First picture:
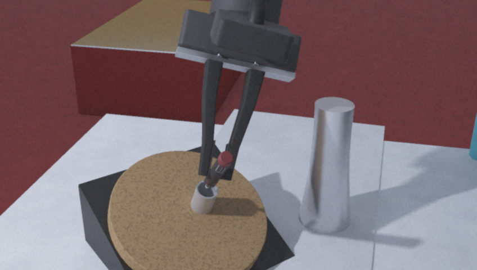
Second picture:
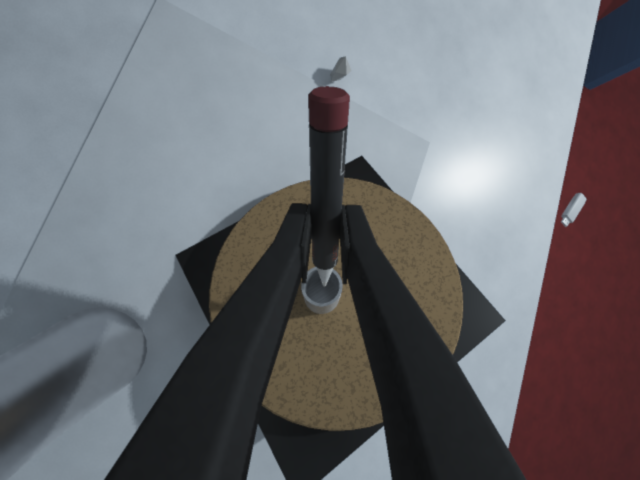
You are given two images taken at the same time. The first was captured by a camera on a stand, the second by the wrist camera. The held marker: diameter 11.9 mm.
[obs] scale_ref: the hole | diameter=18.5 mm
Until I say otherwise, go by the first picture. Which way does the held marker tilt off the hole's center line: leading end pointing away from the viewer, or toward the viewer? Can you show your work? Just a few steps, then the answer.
If it were straight, the held marker would be seen about 39° from end-on
It's seen about 19° from end-on
Its tail end leans 39 - 19 = 20° toward the viewer, so its leading end points away from the viewer
=> away
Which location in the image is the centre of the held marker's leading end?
(206, 187)
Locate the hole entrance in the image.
(207, 189)
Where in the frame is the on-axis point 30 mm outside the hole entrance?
(214, 170)
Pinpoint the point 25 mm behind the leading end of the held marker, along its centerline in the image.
(211, 180)
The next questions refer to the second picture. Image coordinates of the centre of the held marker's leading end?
(324, 285)
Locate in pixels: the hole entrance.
(321, 285)
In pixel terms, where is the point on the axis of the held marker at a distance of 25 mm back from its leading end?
(325, 253)
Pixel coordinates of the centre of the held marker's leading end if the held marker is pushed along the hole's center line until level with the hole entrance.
(324, 286)
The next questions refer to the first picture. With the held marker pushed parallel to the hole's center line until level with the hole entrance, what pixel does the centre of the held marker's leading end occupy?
(205, 188)
